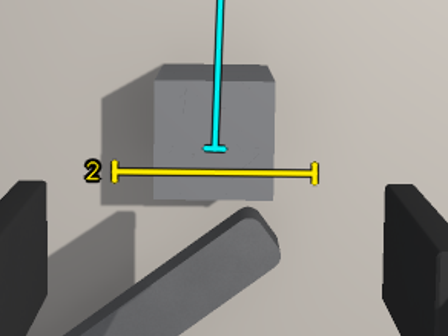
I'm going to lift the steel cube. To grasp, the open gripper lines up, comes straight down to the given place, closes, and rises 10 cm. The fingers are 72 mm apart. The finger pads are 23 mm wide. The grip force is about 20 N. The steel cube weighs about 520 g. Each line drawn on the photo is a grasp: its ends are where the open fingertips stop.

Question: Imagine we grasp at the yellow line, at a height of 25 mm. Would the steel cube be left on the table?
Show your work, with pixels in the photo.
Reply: Open fingertips: (114, 171) and (314, 173)
Way in: clear.
The fingers overlap it by 15 mm from their tips.
Width at the pads: 40 mm
Once gripped, the pads press on it head-on.
Weight: about 520 g
Center of mass: (214, 127), 15 mm horizontally from the middle of where it's gripped
The pads can hold that.
Answer: No
